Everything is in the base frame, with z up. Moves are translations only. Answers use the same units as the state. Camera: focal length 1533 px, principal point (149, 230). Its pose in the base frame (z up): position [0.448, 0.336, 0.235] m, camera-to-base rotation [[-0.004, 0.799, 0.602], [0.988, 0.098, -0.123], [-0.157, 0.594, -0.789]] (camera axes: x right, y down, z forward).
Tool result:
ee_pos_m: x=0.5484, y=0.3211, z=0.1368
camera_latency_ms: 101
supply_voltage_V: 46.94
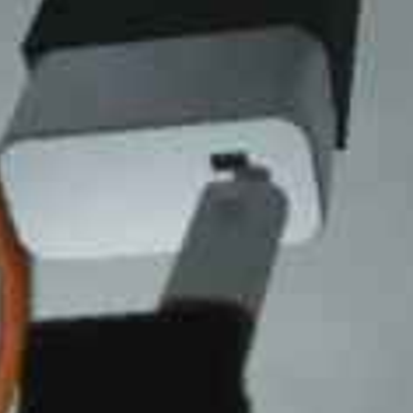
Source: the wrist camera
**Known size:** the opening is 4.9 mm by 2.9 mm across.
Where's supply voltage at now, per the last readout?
46.94 V
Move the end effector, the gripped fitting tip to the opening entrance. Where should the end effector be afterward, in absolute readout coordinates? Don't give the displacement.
x=0.5536, y=0.3170, z=0.1283
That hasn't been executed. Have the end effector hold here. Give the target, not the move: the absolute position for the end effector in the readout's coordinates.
x=0.5484, y=0.3211, z=0.1368
